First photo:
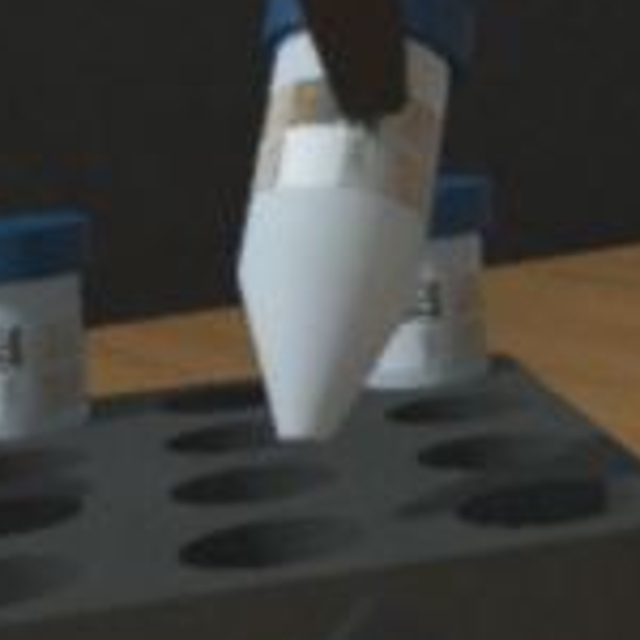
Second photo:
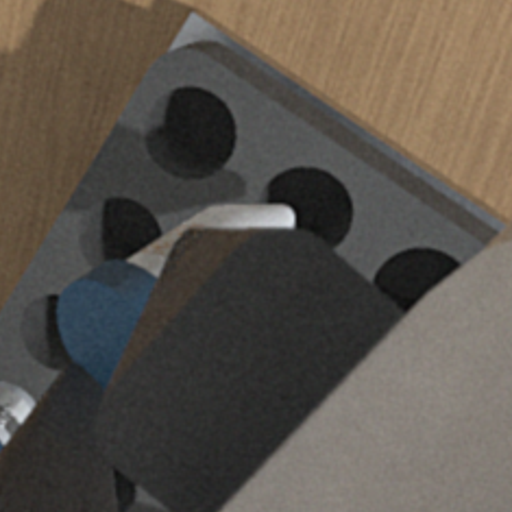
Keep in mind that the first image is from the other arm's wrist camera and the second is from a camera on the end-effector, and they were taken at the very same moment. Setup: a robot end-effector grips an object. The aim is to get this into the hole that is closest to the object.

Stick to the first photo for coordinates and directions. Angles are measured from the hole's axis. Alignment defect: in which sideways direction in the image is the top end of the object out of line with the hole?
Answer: Right
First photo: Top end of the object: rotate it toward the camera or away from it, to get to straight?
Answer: Toward
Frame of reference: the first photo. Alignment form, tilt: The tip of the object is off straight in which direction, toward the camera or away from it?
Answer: The tip is off straight by 26° toward the camera.
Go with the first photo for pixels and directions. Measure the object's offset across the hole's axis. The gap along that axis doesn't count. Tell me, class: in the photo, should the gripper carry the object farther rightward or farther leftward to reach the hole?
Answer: It should carry it farther leftward.
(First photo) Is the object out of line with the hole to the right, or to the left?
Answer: right
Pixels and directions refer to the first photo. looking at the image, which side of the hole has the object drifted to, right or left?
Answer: right
